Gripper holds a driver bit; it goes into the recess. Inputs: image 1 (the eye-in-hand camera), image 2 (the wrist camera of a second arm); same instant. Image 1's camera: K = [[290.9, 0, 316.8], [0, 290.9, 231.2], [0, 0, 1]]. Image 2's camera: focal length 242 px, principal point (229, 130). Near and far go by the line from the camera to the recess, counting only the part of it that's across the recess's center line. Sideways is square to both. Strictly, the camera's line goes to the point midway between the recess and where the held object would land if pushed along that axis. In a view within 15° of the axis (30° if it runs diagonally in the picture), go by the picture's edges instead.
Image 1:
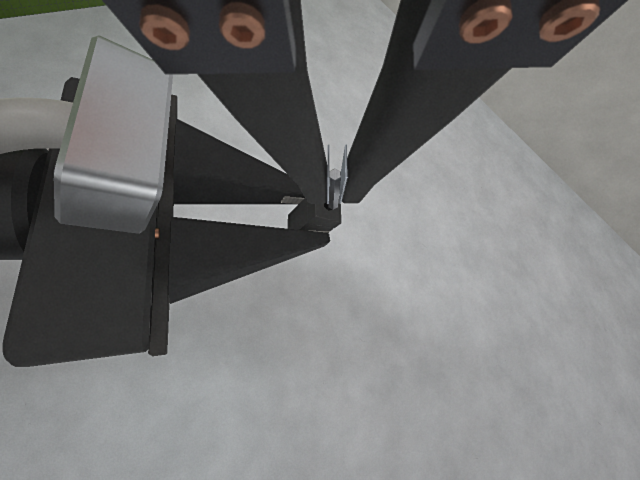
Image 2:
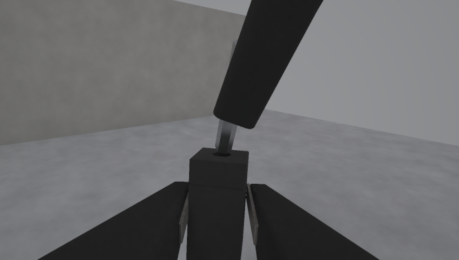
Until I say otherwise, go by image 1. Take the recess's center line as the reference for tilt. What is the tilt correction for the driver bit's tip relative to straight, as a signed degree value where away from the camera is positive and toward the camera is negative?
-30°

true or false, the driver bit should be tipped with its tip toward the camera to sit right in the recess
true

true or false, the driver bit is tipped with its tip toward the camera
false

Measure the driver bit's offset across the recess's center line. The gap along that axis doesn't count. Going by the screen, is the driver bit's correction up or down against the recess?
The correction is up on the screen.

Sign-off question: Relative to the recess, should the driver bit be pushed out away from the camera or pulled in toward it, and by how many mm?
In toward the camera, 1.3 mm
